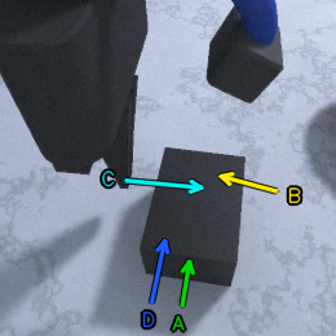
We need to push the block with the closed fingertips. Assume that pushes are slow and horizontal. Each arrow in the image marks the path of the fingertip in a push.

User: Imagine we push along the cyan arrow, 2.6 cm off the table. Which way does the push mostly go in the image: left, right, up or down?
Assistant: right

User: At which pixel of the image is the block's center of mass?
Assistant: [196, 214]

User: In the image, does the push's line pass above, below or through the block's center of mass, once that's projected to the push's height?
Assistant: Above it

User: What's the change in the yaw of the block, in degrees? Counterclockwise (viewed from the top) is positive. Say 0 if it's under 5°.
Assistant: -23
